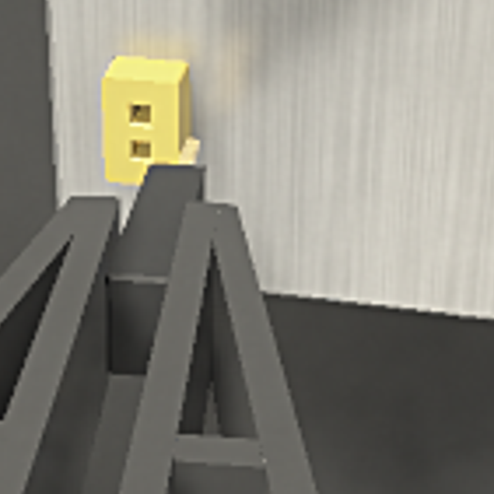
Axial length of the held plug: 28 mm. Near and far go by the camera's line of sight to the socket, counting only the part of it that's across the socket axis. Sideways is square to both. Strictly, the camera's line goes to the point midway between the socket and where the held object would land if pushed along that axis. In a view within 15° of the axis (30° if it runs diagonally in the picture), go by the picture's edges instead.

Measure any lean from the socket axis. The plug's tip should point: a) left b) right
b
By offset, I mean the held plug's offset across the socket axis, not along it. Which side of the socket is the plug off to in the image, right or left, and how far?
Right, 5 mm
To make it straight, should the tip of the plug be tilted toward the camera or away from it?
The tip should be tilted 6° toward the camera.
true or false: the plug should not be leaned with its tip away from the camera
true
